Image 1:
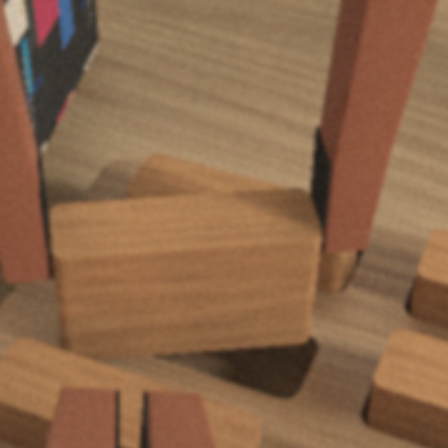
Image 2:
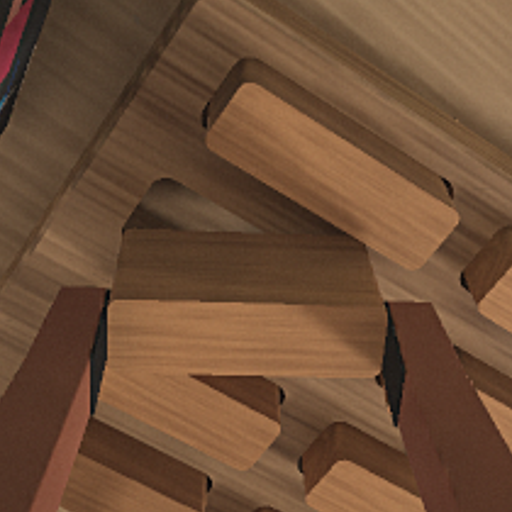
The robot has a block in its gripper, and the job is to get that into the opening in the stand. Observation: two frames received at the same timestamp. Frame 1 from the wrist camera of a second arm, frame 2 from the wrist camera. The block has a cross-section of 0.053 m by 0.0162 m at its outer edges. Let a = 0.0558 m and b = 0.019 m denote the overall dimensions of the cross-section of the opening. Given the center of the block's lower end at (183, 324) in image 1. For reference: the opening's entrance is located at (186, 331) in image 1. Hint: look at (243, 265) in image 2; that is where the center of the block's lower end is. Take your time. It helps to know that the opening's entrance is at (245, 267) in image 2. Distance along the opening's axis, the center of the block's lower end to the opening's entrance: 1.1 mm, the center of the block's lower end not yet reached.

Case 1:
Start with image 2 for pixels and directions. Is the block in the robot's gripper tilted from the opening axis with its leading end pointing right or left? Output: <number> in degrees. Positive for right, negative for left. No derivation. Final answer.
-2
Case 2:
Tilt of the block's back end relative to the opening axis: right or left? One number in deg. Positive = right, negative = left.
2
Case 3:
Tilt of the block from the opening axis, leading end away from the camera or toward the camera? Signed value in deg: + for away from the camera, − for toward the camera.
1
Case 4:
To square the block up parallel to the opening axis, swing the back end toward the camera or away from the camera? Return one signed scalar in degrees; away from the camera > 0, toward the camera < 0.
1
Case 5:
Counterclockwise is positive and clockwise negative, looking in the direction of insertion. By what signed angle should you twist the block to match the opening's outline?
-30°
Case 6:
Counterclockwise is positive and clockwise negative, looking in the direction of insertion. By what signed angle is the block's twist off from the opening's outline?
+30°
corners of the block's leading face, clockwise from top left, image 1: (59, 307), (296, 289), (311, 342), (61, 362)
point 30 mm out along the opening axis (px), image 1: (184, 229)
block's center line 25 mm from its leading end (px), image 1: (184, 238)
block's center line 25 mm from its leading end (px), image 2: (246, 327)
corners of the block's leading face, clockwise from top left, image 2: (121, 228), (366, 236), (358, 300), (121, 293)
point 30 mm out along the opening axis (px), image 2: (246, 346)
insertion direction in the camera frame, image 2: [-0.02, -0.41, 0.91]
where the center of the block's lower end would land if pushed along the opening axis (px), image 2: (243, 262)
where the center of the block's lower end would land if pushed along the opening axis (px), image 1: (183, 327)
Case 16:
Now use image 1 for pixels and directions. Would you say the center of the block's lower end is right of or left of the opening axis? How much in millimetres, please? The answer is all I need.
left, 0.8 mm
